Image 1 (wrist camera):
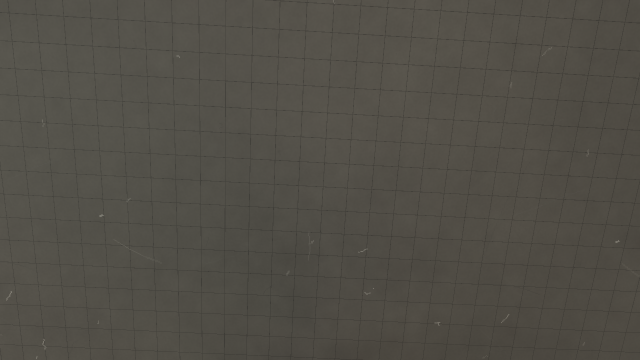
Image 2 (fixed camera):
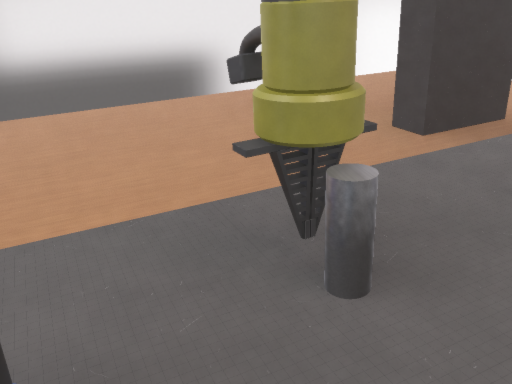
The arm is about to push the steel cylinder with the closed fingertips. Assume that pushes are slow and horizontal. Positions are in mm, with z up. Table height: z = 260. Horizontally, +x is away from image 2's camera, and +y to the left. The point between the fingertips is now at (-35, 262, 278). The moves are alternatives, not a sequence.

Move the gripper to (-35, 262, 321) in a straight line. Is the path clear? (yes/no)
yes

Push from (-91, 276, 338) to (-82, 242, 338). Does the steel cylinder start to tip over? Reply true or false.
true
